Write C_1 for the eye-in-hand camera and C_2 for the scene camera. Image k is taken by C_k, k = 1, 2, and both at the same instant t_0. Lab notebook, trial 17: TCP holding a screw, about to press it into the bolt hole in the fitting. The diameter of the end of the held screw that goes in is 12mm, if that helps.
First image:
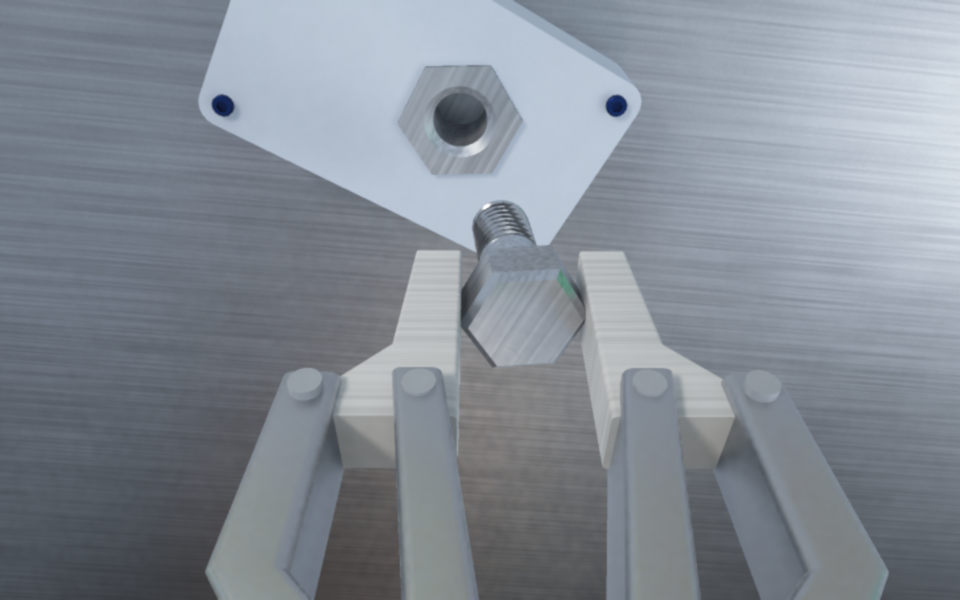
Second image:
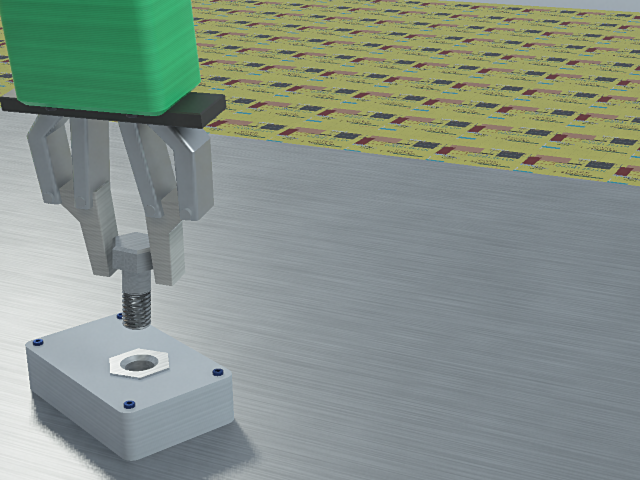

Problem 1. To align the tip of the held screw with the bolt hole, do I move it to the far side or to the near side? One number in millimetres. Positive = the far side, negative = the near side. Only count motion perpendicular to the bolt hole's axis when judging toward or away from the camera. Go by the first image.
-13.8
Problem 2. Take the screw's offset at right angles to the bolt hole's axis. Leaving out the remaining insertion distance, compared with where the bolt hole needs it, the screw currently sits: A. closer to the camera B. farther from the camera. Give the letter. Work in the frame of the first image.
B
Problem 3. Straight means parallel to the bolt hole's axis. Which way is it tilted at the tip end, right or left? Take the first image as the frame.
left
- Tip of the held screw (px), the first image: (500, 225)
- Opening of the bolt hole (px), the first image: (460, 122)
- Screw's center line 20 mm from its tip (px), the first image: (512, 273)
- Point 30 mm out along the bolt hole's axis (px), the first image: (456, 170)
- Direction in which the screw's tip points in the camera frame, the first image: [-0.09, -0.53, 0.84]
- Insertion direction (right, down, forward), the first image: [0.00, -0.53, 0.85]
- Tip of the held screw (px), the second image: (136, 323)
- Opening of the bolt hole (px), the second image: (139, 362)
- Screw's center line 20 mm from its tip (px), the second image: (136, 279)
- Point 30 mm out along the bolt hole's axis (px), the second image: (134, 297)
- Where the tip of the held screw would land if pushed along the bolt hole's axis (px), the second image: (141, 379)
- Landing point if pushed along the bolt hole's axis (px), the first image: (497, 179)
